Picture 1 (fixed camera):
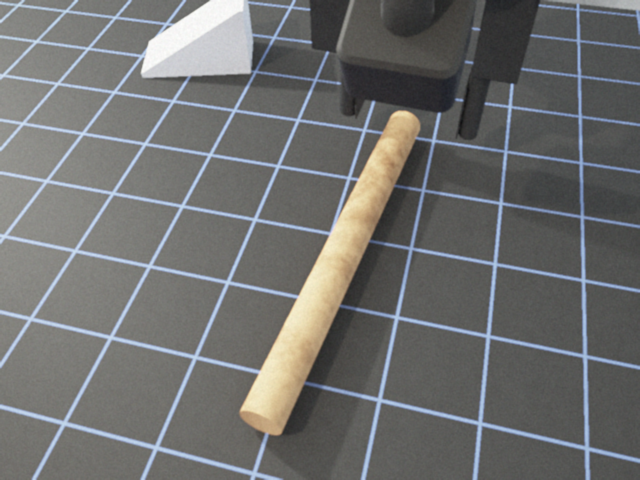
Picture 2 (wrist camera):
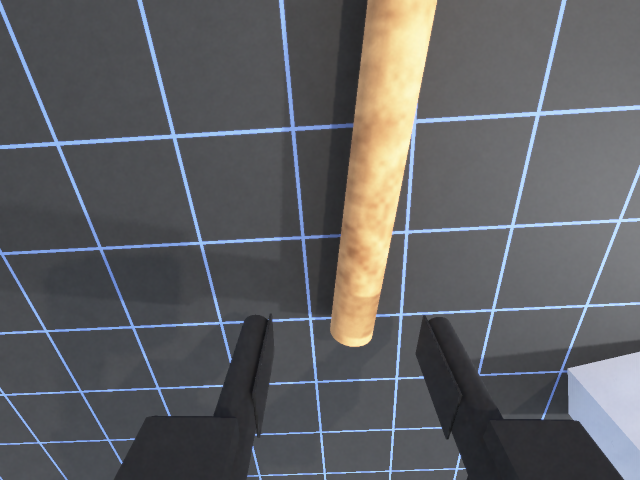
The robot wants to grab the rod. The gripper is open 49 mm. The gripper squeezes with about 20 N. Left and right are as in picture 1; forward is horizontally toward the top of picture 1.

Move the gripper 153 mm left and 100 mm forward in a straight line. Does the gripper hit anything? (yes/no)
yes
